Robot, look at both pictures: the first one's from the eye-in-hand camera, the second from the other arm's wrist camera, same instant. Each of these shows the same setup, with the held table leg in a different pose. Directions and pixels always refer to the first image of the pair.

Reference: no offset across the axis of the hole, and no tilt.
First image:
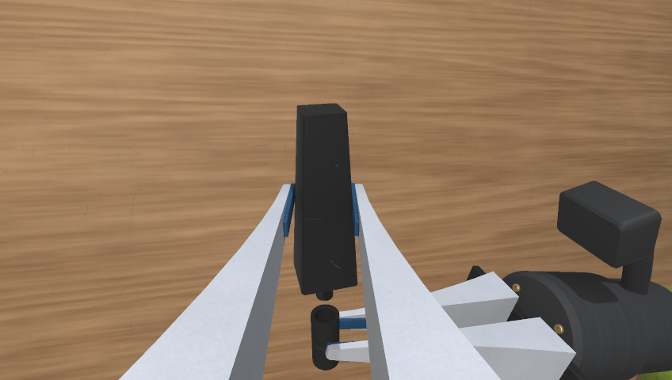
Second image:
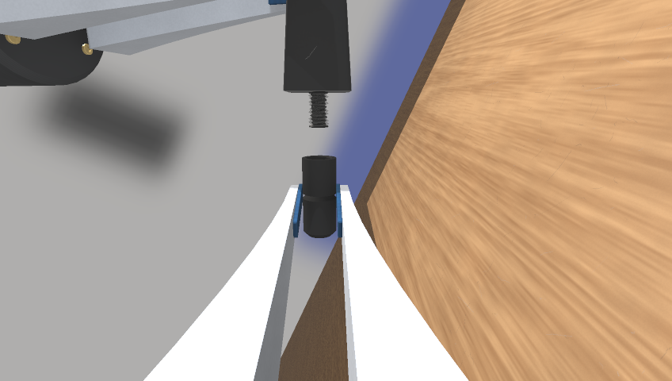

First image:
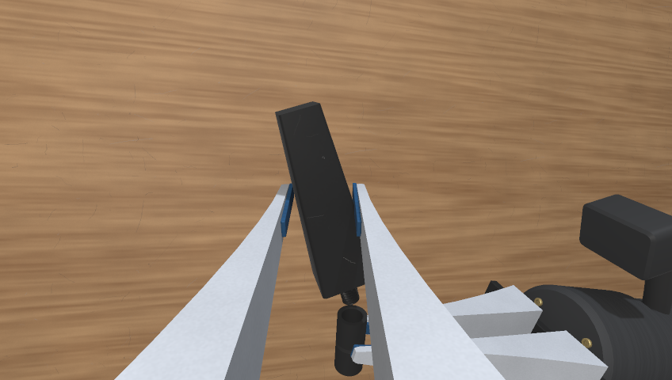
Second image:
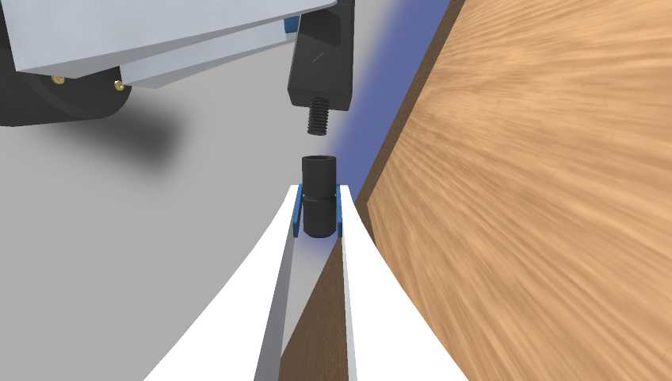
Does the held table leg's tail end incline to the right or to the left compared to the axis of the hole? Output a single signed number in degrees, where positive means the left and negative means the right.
17
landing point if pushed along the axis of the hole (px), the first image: (349, 316)
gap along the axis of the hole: 9 mm

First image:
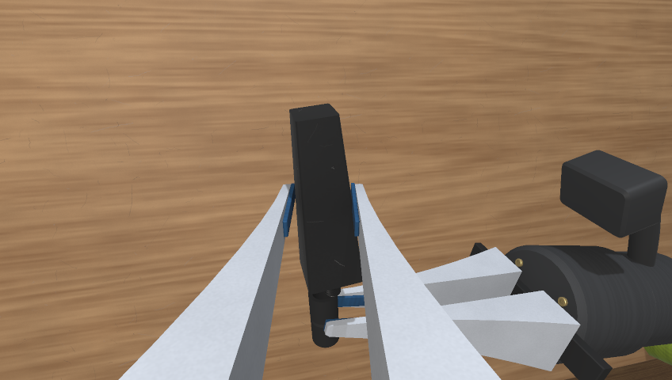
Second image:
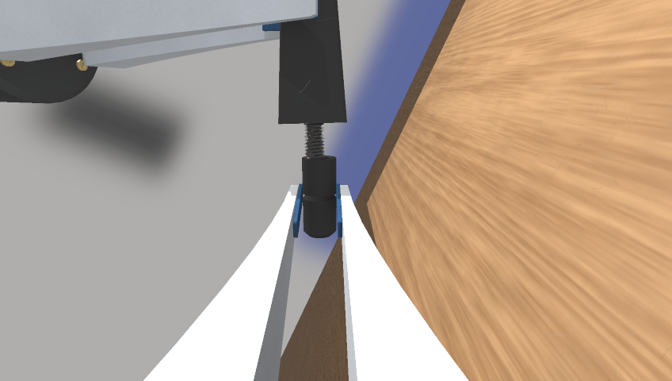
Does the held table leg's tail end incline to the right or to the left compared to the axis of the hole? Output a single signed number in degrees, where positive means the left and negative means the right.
2
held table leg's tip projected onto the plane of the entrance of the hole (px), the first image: (332, 291)
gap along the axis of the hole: 0 mm

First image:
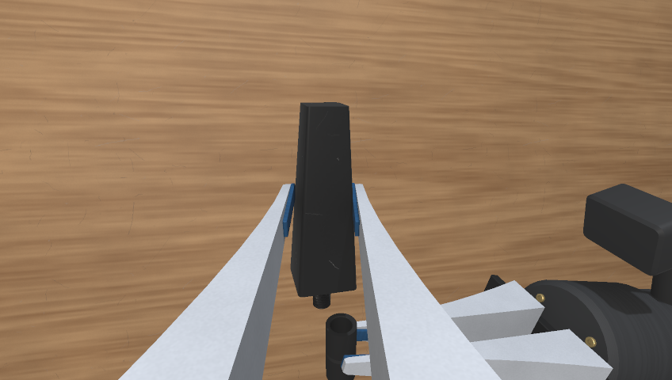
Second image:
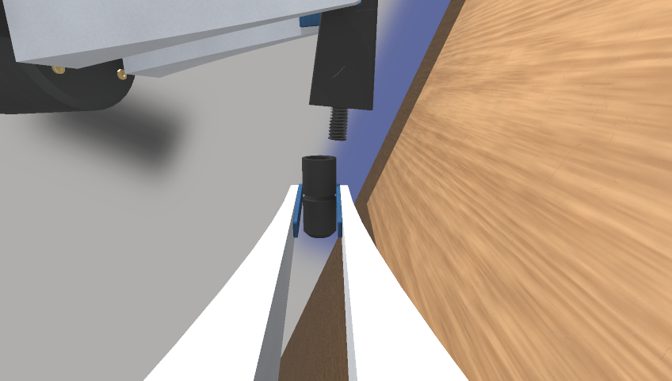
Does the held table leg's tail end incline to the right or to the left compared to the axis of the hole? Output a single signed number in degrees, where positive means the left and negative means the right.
-1
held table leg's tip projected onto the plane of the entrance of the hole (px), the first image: (321, 315)
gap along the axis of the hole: 7 mm

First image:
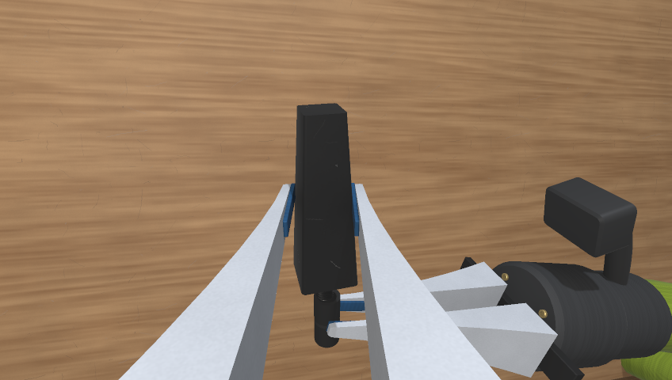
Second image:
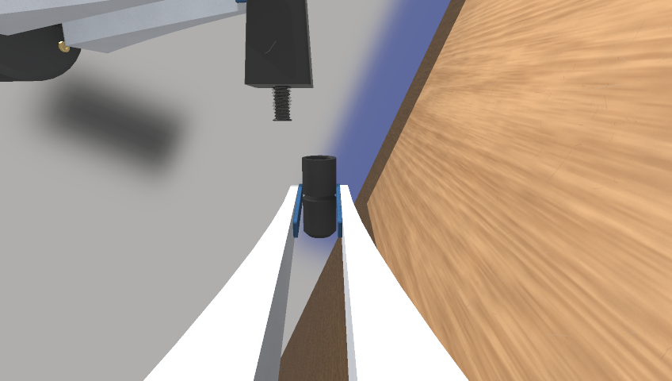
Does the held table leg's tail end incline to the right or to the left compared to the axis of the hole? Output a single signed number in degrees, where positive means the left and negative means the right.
1
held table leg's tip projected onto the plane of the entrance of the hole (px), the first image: (324, 318)
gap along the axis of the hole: 14 mm
